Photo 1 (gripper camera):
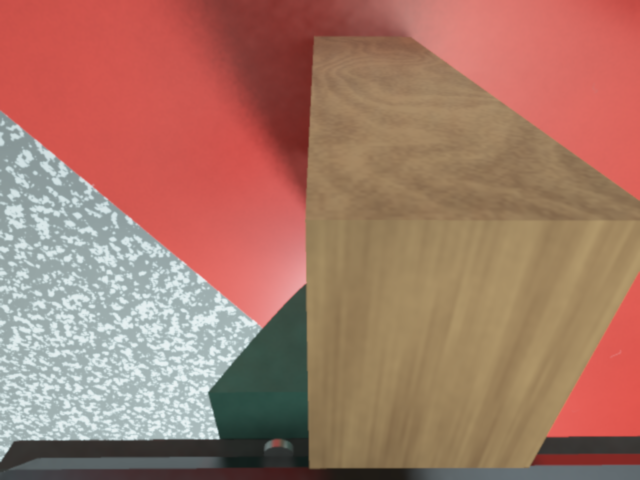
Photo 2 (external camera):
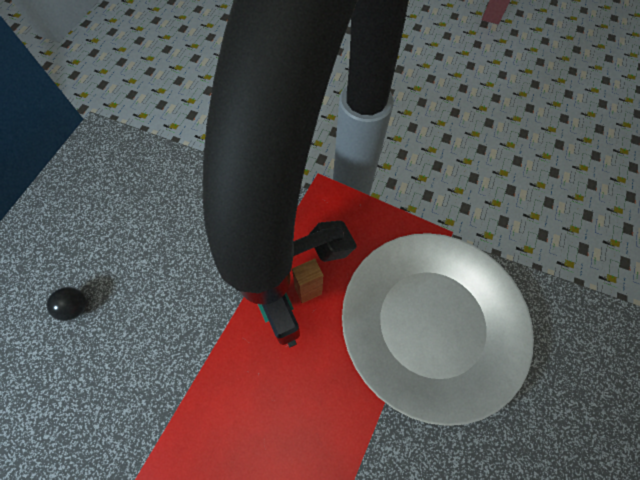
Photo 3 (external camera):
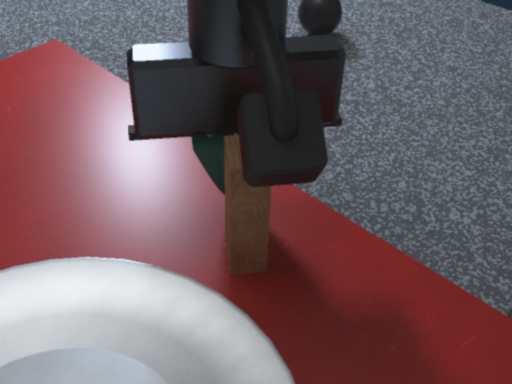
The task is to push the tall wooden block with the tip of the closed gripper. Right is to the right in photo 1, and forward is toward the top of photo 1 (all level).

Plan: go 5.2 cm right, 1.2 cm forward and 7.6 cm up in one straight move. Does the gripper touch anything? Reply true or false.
false
